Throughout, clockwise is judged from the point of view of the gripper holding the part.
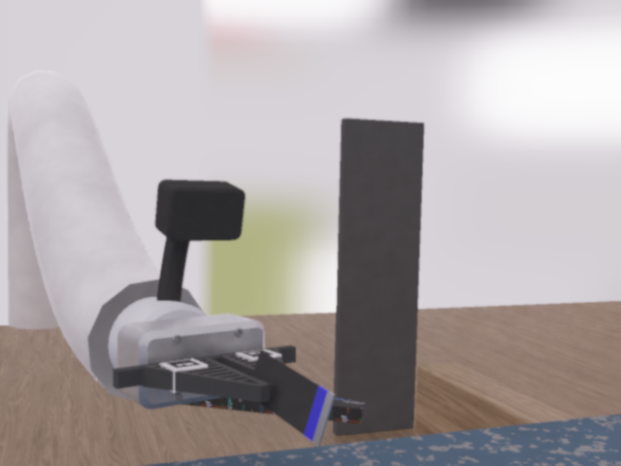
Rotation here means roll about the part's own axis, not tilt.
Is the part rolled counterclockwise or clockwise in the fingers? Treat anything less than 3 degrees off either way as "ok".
counterclockwise
